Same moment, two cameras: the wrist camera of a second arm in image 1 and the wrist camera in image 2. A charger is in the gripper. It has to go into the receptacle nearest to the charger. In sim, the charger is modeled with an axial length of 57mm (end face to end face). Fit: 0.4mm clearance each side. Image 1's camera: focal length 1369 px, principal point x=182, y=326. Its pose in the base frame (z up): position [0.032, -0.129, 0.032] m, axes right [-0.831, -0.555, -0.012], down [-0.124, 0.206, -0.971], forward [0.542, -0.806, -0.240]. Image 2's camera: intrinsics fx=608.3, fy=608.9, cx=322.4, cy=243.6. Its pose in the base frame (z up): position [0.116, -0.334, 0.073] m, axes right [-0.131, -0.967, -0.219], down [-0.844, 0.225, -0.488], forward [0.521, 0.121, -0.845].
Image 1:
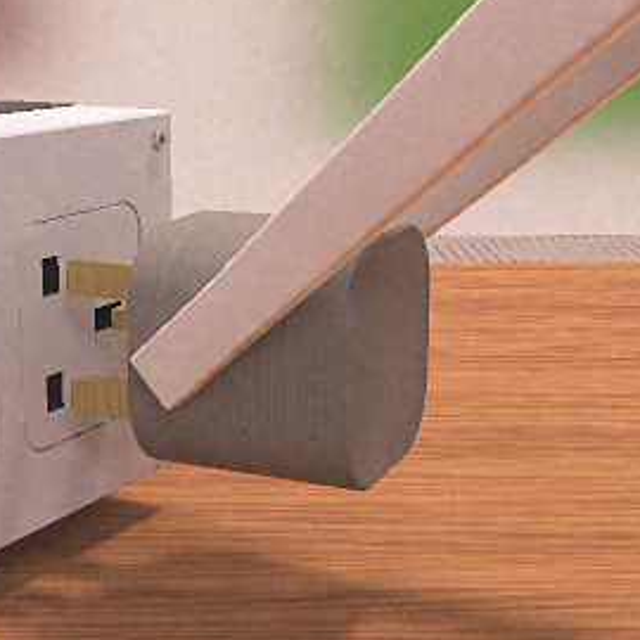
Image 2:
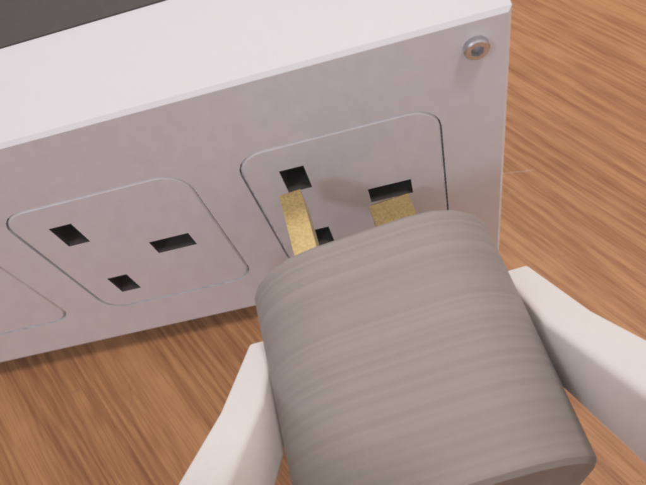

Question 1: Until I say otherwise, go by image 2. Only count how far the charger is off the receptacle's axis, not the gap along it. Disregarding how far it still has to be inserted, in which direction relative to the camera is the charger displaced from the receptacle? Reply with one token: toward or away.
toward
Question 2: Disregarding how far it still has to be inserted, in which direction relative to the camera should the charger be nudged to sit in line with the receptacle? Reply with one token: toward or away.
away
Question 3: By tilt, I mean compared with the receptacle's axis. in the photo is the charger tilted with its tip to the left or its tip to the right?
left
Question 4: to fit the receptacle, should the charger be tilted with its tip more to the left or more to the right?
right
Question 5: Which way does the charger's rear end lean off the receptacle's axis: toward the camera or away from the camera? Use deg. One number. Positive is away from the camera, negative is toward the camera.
-1
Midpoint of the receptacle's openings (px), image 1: x=84, y=324
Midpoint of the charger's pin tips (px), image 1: x=100, y=323
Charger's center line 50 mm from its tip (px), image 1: x=352, y=350
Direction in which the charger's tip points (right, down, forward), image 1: [-0.89, -0.09, 0.45]
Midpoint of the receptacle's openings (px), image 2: x=354, y=199
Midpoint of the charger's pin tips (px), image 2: x=353, y=215
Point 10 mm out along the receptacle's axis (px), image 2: x=362, y=240
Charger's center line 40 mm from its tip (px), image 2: x=417, y=407
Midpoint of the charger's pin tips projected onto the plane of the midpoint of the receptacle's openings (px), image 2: x=349, y=198
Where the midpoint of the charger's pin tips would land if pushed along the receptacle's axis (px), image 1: x=81, y=320
